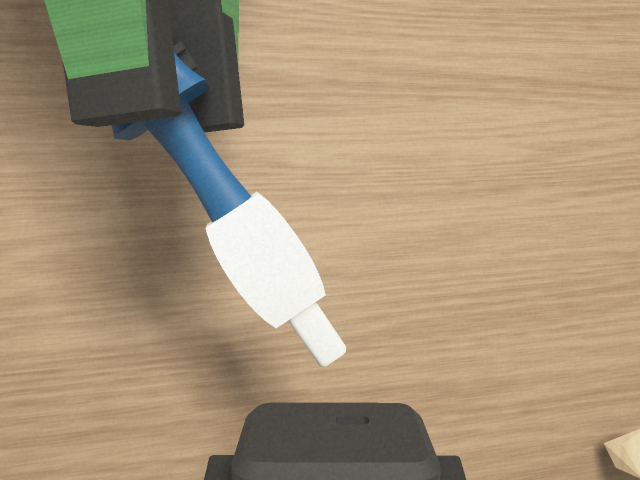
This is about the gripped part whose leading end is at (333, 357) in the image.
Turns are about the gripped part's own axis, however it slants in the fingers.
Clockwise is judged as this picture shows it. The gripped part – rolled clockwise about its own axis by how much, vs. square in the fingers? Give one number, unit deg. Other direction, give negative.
-18.9
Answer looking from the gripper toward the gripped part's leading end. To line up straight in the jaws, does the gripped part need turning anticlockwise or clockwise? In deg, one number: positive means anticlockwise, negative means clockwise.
-18.9
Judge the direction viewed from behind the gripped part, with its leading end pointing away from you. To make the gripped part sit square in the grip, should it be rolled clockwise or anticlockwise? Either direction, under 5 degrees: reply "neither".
clockwise
